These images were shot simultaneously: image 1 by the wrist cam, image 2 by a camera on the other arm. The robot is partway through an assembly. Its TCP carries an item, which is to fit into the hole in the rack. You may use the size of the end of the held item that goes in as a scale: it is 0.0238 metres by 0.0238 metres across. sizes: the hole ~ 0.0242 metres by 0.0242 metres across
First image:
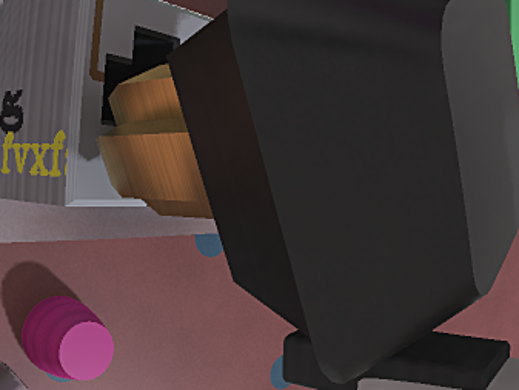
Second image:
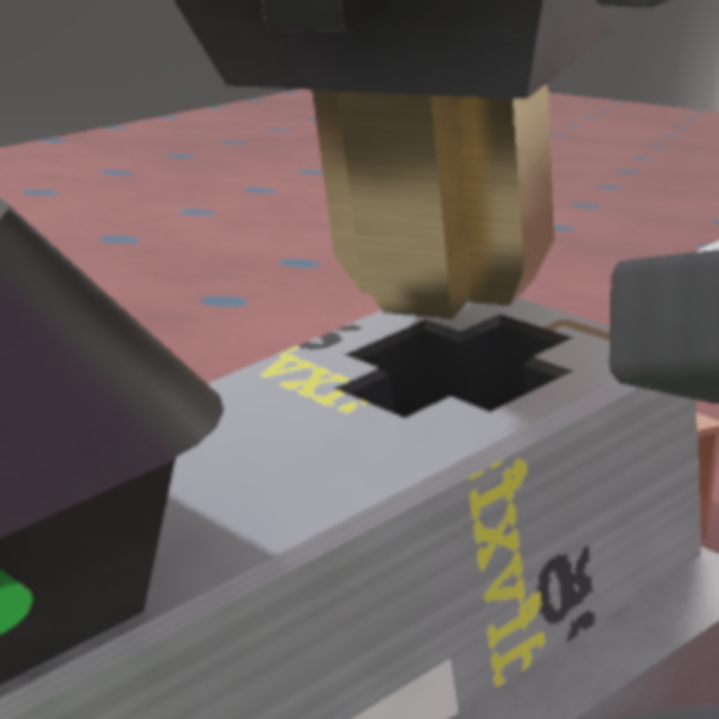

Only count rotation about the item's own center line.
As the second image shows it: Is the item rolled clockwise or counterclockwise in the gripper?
Counterclockwise
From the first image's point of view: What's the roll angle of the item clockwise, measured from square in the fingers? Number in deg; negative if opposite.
-22
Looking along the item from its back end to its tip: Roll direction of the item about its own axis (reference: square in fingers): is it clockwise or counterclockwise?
Counterclockwise
